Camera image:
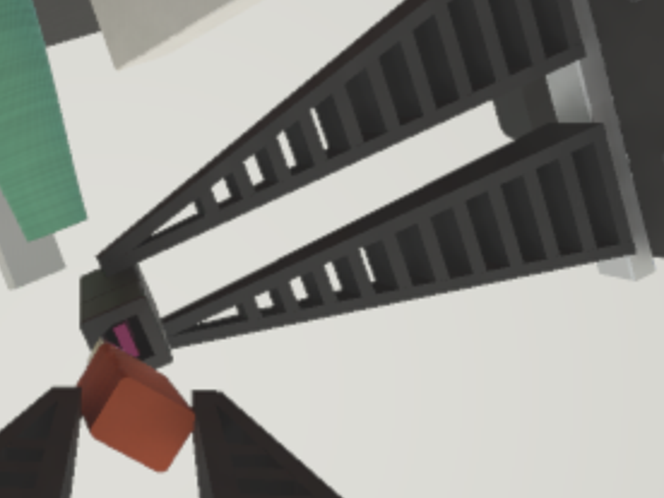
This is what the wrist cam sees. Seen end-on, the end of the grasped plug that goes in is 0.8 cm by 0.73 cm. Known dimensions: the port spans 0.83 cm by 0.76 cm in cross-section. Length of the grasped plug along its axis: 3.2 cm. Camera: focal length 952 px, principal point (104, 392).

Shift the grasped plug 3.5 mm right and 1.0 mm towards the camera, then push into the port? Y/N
No. Swing the grasped plug's back end 7 deg left, pivoting on its leading end. Turn it 35 deg clockwise, as seen from its back end. Then make that move, and guide it straight in.
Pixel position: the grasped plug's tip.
(109, 366)
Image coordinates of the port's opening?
(126, 343)
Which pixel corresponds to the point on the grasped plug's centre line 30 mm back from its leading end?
(141, 420)
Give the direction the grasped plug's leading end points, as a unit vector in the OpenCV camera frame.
[-0.14, -0.27, 0.95]
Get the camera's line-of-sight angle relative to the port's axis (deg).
16 deg
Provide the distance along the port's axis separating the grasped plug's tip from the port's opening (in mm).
9.4 mm
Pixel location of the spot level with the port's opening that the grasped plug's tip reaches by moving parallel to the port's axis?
(107, 350)
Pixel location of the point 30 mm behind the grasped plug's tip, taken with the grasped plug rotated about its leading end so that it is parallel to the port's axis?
(115, 431)
